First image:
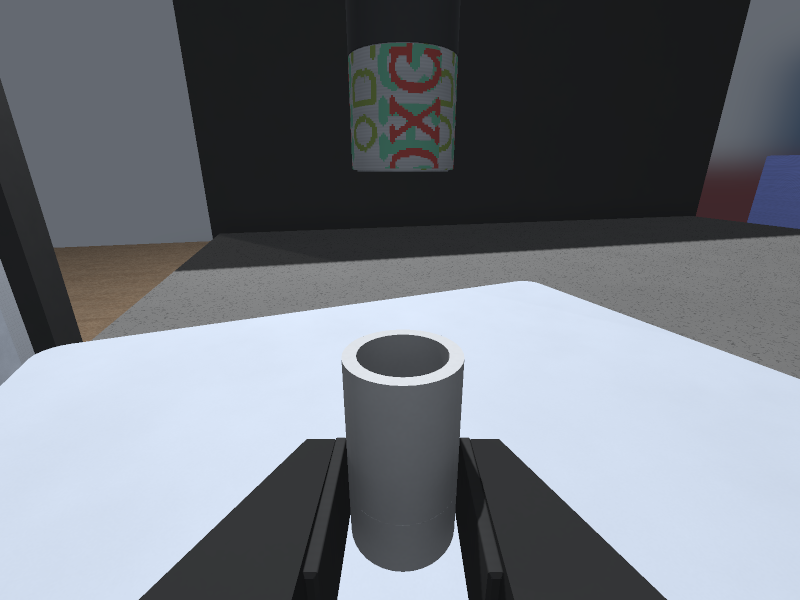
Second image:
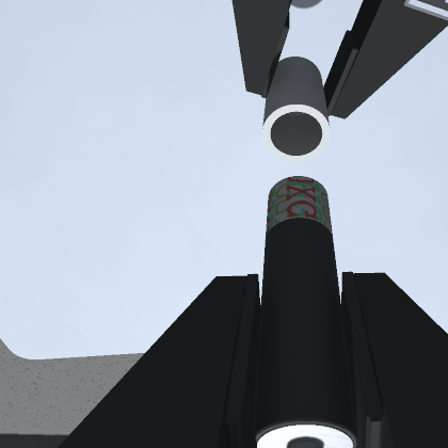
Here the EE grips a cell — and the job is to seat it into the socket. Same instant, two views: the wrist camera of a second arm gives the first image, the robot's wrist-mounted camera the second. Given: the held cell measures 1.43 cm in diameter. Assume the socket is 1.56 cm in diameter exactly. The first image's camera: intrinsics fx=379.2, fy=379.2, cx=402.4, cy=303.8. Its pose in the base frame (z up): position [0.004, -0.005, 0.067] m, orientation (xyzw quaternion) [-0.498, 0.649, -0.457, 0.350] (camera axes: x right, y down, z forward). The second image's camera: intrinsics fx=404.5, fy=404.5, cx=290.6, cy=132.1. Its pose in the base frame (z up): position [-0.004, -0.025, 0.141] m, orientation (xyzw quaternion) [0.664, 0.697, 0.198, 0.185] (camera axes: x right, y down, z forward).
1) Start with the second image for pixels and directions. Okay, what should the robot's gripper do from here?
It's lined up and straight, so guide it straight in.
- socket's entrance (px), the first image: [402, 353]
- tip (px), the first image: [402, 171]
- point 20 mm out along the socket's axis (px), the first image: [402, 233]
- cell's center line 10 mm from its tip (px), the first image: [402, 92]
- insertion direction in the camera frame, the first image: [0.00, 0.94, 0.33]
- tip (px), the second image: [298, 198]
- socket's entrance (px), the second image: [296, 134]
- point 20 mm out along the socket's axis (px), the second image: [297, 175]
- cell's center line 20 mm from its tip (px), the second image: [299, 266]
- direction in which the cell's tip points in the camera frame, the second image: [0.00, -0.53, 0.85]
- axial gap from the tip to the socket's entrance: 29 mm
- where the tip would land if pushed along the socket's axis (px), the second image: [296, 134]
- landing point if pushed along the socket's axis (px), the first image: [402, 353]
